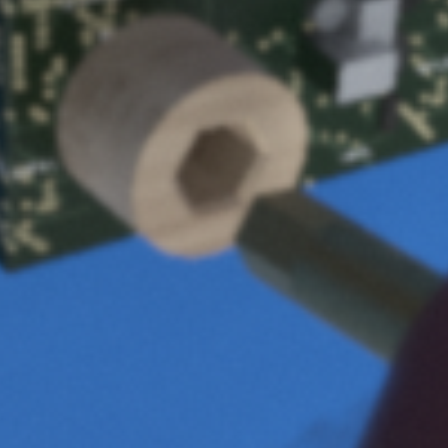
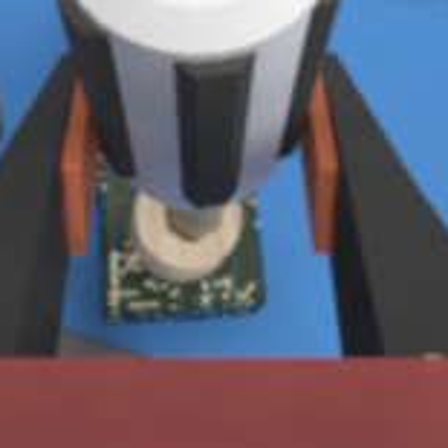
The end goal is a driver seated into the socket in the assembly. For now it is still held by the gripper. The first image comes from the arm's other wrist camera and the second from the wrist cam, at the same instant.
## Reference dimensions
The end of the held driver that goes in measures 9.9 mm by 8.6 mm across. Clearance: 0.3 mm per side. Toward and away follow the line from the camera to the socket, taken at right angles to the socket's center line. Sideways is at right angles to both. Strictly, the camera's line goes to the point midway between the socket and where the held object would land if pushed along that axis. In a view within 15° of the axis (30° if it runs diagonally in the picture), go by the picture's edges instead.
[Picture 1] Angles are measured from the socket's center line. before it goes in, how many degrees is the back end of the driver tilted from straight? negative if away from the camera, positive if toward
+6°
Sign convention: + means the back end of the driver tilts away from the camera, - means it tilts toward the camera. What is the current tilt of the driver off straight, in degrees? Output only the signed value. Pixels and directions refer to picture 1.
-6
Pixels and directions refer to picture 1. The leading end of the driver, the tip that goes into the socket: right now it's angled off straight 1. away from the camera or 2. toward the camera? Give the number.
1
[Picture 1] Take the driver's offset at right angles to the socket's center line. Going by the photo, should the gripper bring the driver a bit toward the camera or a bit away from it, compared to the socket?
A bit away from the camera, 1.6 mm.
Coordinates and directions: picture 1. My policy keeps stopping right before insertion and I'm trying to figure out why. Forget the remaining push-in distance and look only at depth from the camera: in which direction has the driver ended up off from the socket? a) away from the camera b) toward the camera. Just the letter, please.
b
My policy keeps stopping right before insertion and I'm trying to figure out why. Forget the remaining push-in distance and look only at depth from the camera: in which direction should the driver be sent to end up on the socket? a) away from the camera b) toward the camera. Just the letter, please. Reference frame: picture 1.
a
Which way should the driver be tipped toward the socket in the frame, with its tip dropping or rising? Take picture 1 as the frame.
rising
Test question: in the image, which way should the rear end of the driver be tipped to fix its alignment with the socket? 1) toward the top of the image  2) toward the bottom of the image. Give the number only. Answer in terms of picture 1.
2
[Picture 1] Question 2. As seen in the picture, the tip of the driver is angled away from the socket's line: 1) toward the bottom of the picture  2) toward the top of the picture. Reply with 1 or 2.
1
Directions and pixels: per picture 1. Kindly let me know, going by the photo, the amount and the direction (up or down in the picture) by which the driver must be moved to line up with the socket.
Up, 1.7 mm
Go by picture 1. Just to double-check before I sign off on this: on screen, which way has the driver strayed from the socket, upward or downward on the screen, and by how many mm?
Downward, 1.7 mm
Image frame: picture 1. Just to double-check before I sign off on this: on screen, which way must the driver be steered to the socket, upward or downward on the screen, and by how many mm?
Upward, 1.7 mm
